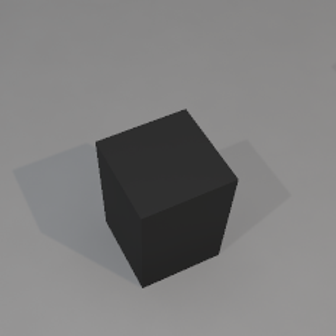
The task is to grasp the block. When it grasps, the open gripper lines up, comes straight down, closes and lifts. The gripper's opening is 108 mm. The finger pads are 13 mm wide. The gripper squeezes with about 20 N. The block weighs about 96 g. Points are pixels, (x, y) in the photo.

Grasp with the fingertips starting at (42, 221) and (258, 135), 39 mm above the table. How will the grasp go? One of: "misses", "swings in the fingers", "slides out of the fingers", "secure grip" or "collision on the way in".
secure grip
